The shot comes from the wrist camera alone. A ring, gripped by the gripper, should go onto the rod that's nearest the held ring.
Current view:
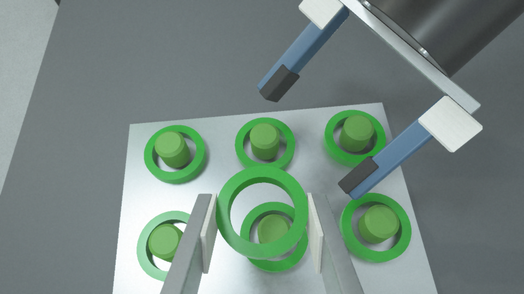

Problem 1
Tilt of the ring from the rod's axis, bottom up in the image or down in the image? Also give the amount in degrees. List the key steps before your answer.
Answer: Bottom at (262, 213)
10 mm back along its center line: (261, 207)
If it were straight, that would be at (262, 207)
The difference has a component of 0.1 px down in the image
At about 2.27 px/mm, that's 0.1 / 2.27 = 0.0 mm
Its rear end leans asin(0.0 / 10) = 0° that way
Answer: 0°
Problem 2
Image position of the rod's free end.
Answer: (274, 230)
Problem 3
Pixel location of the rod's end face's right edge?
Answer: (287, 230)
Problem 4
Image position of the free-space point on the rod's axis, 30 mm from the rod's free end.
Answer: (274, 216)
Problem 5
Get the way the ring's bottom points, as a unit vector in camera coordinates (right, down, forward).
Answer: [0.06, 0.43, 0.90]
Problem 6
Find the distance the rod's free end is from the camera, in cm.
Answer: 19.1 cm
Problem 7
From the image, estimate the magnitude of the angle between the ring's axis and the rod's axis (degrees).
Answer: 2°
